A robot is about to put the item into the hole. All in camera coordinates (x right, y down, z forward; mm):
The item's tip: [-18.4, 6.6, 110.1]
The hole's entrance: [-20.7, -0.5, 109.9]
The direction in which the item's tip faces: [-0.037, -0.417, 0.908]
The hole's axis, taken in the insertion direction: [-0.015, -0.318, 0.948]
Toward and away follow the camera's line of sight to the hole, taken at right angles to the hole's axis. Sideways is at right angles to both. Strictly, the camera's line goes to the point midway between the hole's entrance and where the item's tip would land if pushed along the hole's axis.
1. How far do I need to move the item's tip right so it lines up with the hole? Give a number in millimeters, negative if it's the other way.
-5
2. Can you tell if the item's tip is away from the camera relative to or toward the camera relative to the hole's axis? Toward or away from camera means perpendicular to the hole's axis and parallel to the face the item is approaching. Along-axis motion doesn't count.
away
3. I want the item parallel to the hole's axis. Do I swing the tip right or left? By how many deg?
right, 3.8 degrees
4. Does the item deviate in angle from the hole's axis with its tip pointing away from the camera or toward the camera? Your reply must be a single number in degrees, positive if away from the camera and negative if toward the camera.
-5.0
